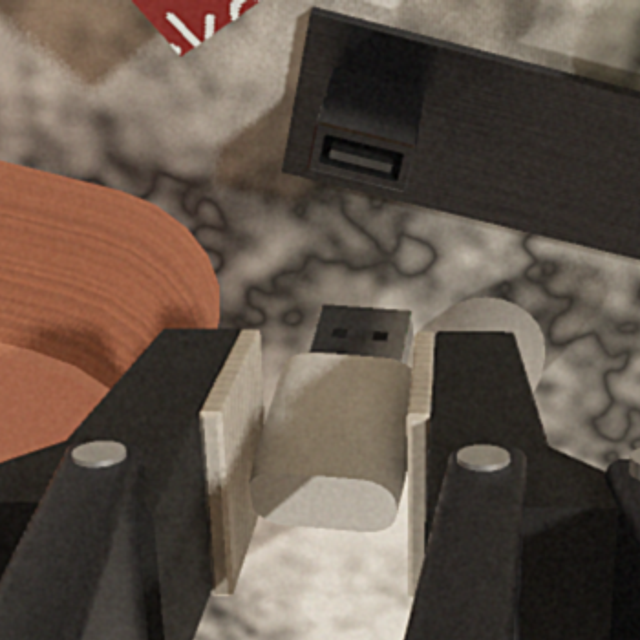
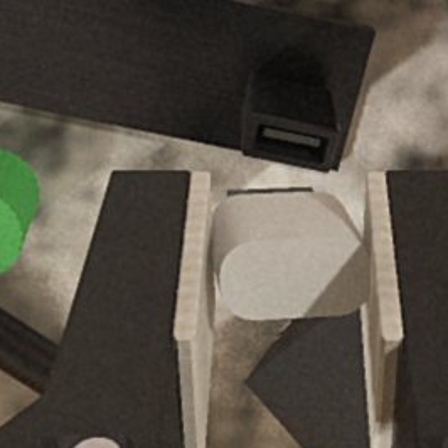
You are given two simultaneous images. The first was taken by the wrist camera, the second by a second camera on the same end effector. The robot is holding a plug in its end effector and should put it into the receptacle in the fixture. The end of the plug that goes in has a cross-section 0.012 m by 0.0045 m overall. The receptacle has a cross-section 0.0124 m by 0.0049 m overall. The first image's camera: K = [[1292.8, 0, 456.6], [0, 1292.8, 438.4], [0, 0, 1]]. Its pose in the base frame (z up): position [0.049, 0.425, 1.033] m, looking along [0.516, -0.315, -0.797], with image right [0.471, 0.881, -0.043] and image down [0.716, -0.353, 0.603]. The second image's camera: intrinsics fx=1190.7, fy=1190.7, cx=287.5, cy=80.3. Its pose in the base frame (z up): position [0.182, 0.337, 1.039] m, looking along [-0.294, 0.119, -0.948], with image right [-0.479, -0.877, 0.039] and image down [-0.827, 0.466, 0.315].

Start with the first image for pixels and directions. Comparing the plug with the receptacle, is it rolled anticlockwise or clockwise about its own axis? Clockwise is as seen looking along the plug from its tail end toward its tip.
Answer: anticlockwise
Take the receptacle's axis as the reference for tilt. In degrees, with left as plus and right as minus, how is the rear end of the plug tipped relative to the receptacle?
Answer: +2°
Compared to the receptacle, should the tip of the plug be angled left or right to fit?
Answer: Left.
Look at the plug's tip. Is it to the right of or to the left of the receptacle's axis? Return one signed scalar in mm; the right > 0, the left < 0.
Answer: 5.6
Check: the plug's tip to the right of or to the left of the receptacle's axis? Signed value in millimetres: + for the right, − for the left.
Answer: 5.6
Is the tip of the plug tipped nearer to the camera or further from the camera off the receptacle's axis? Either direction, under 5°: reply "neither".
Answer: nearer
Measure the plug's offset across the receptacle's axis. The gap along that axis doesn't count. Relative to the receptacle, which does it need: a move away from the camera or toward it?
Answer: toward
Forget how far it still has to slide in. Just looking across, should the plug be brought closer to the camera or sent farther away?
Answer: closer
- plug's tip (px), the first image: (368, 319)
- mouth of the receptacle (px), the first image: (361, 158)
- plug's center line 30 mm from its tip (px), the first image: (326, 487)
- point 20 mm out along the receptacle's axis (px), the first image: (346, 219)
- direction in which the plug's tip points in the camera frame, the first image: [0.12, -0.72, 0.69]
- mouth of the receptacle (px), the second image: (290, 144)
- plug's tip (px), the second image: (269, 203)
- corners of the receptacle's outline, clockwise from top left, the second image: (258, 123), (329, 138), (322, 164), (252, 149)
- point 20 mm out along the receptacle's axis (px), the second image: (296, 191)
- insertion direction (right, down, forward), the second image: [-0.04, -0.31, 0.95]
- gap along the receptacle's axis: 37.0 mm
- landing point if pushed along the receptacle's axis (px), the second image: (264, 112)
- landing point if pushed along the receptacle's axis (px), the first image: (391, 193)
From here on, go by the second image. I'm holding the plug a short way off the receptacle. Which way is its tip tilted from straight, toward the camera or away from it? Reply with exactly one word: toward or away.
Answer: away
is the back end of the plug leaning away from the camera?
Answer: no
